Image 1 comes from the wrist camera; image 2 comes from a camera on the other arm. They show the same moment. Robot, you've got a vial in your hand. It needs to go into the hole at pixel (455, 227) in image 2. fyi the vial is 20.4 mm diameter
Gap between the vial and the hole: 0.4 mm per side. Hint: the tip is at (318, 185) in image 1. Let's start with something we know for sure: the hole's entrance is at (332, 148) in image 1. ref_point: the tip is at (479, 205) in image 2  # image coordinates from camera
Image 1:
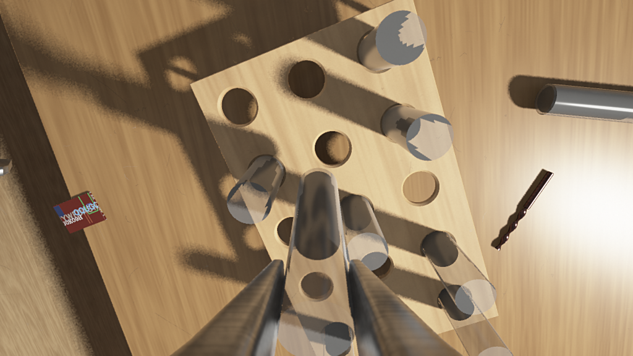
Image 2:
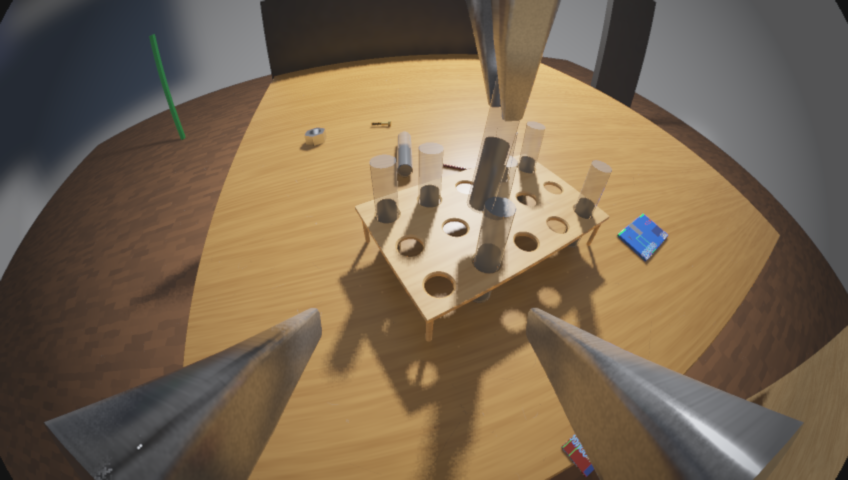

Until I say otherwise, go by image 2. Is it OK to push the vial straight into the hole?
Not yet. Tilt the vial's rear end 5.5° left, pivoting on its tip. Move the vial 16.1 mm left and 2.9 mm away from the camera. Then guide it straight in.
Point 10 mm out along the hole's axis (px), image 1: (332, 152)
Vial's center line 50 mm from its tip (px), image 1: (317, 235)
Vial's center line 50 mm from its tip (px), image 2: (496, 147)
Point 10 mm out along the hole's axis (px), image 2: (456, 218)
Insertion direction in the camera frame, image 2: [-0.01, 0.70, 0.72]
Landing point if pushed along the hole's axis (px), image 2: (474, 232)
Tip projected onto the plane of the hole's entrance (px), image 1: (318, 171)
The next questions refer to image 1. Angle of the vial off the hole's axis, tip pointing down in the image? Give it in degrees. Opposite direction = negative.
-5.8
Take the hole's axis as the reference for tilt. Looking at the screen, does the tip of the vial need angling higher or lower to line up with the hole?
Lower
